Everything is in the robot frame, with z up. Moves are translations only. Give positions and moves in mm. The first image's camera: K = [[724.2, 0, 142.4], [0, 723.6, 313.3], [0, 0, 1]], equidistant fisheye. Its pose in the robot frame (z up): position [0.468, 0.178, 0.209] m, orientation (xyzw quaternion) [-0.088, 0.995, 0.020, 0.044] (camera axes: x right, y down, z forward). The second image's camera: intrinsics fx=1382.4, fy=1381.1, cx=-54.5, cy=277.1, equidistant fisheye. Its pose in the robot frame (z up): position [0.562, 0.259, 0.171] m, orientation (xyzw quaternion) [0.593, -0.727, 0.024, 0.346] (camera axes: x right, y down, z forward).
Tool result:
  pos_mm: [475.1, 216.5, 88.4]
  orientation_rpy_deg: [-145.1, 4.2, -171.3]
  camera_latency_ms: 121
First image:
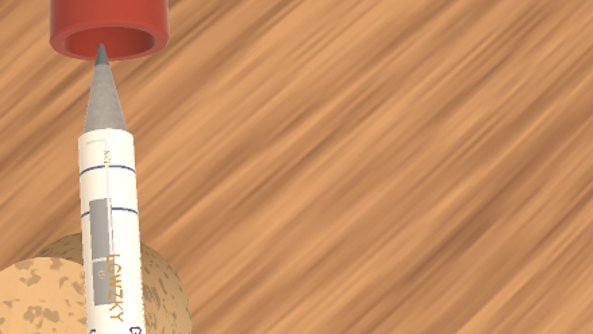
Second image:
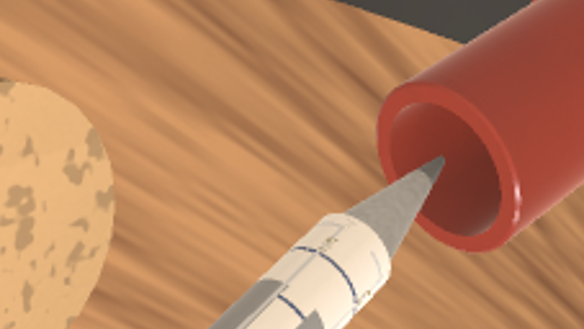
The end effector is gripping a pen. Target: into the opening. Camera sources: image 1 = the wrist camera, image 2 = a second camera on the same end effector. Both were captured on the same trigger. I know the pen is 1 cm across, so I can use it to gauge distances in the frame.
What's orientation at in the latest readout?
[-145.1, 4.2, -171.3]
